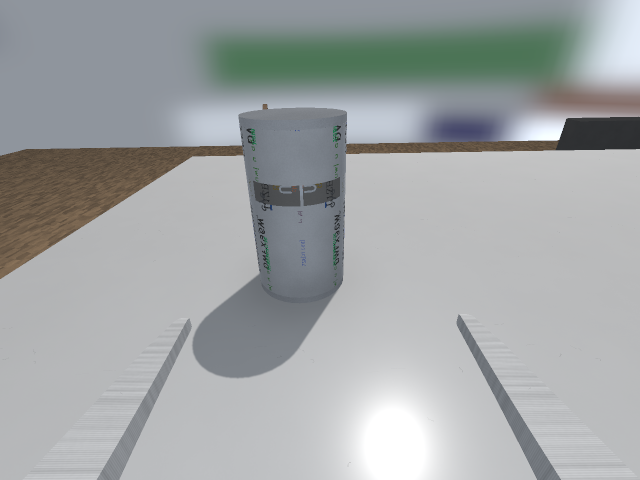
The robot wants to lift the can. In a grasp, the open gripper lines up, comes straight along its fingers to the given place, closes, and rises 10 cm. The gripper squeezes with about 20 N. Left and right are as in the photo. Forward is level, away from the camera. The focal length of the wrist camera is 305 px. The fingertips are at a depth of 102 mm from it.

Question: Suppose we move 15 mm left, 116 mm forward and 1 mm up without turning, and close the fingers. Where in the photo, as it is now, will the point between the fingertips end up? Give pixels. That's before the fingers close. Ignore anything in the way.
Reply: (299, 196)

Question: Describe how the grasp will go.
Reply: It's held firmly, and lifts cleanly.

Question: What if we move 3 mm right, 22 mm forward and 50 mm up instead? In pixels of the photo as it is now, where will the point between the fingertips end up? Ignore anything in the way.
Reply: (330, 151)

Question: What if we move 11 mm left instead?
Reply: (290, 320)

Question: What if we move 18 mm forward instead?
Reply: (323, 286)

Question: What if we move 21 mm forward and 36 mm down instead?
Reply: (324, 347)

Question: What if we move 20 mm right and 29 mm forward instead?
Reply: (370, 269)

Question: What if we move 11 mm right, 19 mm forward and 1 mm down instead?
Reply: (351, 288)

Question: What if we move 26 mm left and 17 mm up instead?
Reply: (239, 279)
